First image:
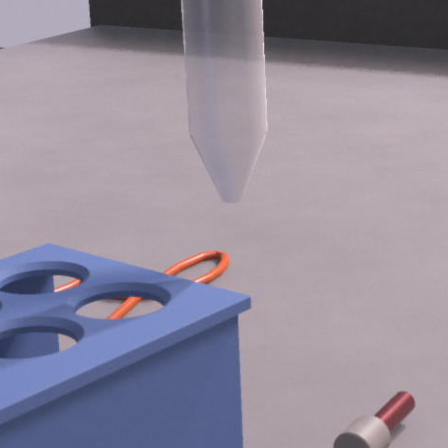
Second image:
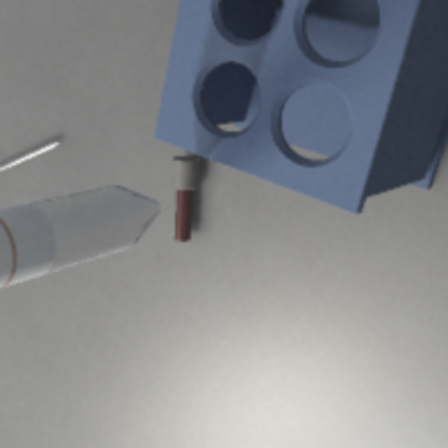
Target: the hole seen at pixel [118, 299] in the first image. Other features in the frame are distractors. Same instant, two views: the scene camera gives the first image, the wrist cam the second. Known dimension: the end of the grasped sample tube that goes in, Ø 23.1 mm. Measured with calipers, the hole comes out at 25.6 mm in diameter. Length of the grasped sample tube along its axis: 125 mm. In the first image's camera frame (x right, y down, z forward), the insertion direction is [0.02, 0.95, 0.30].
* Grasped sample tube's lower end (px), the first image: (231, 200)
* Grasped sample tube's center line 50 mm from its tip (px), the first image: (223, 33)
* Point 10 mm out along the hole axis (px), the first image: (116, 266)
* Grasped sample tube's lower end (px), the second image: (154, 207)
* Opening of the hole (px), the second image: (226, 97)
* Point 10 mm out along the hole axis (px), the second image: (209, 99)
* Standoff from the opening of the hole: 20 mm
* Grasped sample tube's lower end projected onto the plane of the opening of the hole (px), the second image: (188, 199)
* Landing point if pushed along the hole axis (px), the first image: (234, 263)
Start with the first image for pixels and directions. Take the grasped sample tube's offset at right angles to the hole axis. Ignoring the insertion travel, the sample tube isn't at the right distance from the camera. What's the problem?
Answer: It's too far from the camera.
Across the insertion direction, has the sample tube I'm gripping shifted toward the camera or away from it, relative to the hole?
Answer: It has shifted away from the camera.
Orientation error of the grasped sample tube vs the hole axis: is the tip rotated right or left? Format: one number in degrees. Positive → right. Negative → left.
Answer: 1
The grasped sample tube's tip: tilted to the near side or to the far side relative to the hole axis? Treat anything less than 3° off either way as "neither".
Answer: neither
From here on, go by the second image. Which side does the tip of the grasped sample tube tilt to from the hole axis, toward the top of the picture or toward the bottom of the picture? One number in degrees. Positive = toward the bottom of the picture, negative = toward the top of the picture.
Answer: 0
